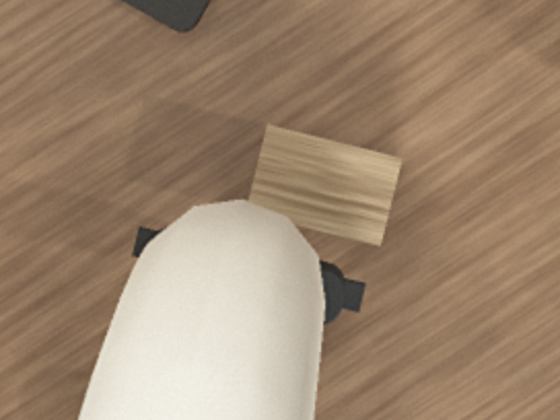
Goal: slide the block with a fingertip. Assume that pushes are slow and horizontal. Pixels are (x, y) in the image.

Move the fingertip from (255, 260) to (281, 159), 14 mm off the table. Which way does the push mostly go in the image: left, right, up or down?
up

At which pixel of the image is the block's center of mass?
(324, 184)

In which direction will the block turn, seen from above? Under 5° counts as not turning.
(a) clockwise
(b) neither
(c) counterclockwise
a
